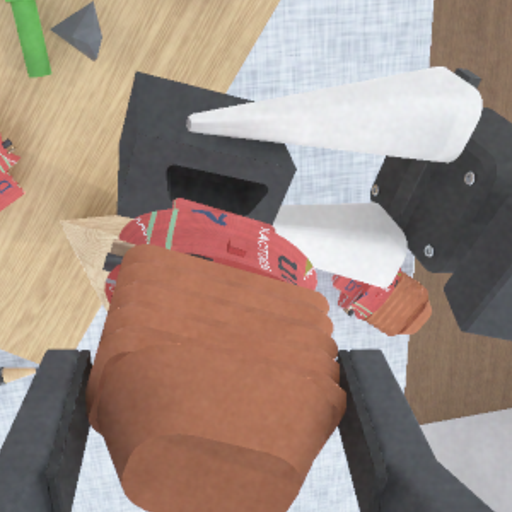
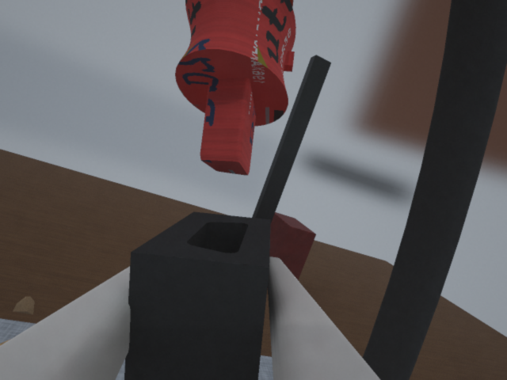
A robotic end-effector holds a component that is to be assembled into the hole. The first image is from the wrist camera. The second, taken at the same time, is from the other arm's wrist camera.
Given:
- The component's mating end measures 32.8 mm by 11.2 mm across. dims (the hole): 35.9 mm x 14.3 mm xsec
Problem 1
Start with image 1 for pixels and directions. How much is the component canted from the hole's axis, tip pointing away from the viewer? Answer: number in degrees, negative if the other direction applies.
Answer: 5
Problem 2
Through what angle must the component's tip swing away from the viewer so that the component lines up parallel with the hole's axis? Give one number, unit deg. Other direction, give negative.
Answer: -5
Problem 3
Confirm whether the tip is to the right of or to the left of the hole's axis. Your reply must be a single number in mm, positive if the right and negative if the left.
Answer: 0
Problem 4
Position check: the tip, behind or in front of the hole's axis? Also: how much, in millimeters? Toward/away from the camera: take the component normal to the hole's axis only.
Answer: 0 mm
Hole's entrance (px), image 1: (214, 192)
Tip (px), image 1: (220, 225)
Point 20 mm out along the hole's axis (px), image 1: (221, 226)
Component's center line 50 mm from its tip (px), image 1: (216, 333)
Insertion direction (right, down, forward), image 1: [-0.10, -0.61, 0.79]
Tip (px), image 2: (226, 168)
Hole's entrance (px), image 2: (221, 233)
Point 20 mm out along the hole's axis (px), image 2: (226, 168)
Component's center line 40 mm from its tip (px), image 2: (242, 39)
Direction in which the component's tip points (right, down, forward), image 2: [-0.11, 0.99, -0.06]
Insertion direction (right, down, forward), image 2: [-0.09, 0.99, 0.10]
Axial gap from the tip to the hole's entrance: 20 mm
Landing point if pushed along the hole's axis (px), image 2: (221, 233)
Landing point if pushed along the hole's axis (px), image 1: (213, 192)
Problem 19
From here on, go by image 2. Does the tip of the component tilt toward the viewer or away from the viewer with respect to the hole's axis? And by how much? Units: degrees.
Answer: Toward, 9°
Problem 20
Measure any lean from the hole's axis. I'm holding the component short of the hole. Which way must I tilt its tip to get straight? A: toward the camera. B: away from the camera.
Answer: B
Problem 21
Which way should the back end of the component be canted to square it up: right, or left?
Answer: It should be canted left.
